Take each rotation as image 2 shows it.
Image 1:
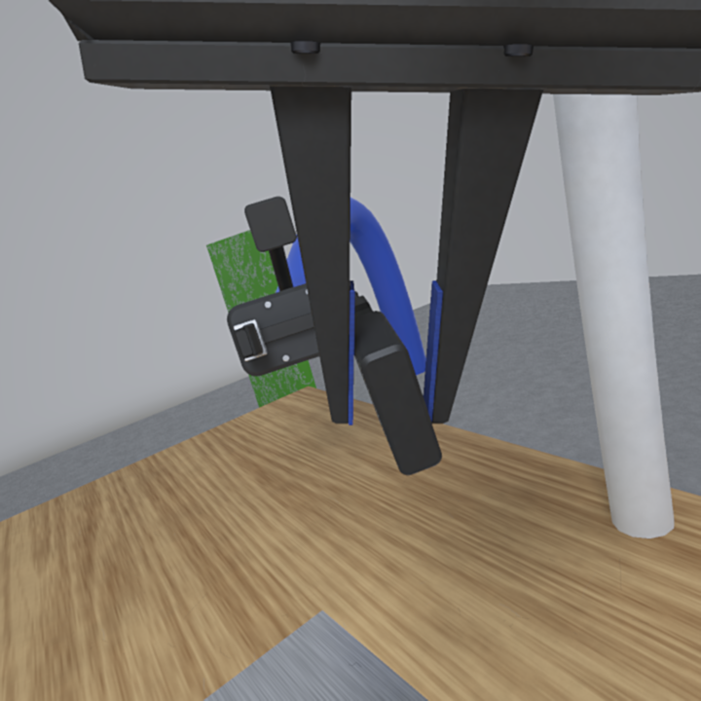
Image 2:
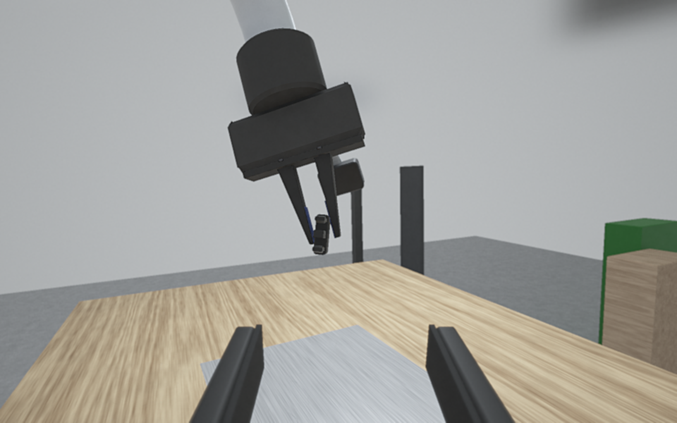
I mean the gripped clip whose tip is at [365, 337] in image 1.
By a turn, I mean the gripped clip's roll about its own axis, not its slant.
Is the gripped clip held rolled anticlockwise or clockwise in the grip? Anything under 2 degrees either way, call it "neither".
clockwise

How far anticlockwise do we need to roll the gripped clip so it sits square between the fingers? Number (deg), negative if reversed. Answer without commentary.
20
